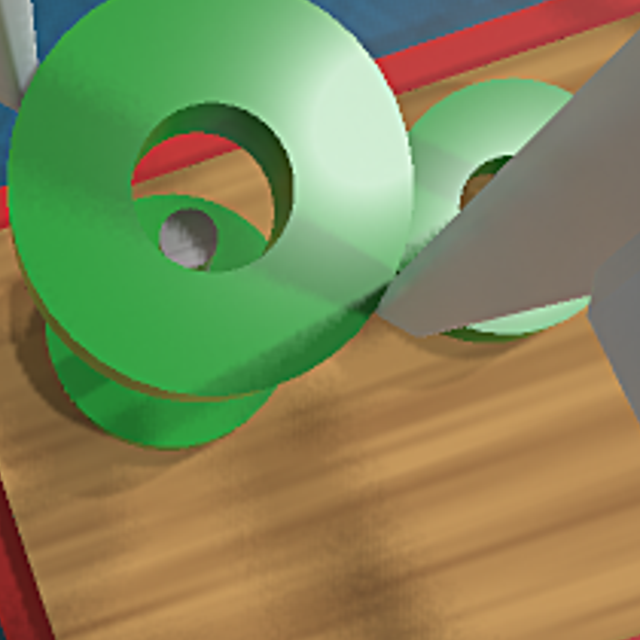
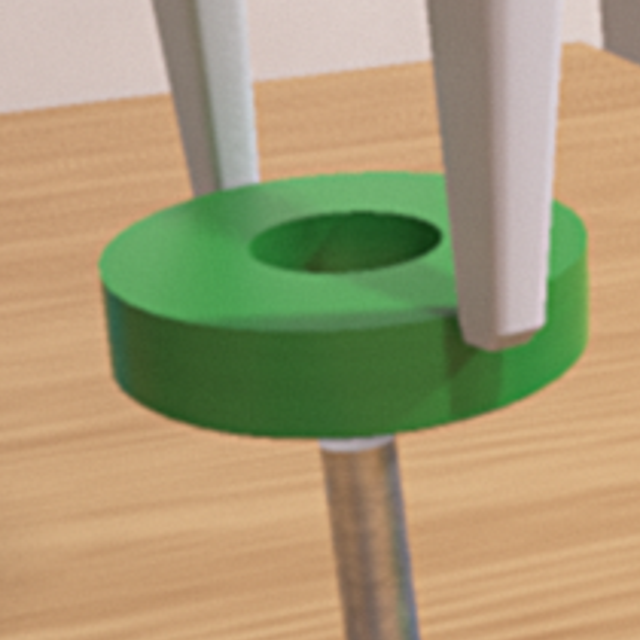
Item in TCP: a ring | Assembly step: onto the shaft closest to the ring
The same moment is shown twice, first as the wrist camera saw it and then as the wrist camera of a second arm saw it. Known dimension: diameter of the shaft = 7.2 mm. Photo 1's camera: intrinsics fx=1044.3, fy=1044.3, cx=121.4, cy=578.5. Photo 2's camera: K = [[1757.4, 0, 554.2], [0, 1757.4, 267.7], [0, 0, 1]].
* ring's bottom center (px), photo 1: (199, 211)
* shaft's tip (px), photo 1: (189, 237)
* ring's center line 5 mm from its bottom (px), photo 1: (206, 199)
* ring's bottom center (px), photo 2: (353, 340)
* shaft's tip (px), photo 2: (357, 436)
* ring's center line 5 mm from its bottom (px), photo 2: (349, 288)
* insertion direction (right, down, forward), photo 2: [0.09, 0.96, 0.26]
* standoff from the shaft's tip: 9 mm
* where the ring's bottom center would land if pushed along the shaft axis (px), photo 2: (364, 435)
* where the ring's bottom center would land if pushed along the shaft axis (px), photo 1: (193, 234)
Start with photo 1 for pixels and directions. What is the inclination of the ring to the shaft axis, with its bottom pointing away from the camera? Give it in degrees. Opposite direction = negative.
+1
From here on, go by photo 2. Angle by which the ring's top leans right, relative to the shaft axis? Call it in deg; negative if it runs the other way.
+3
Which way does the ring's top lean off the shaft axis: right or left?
right
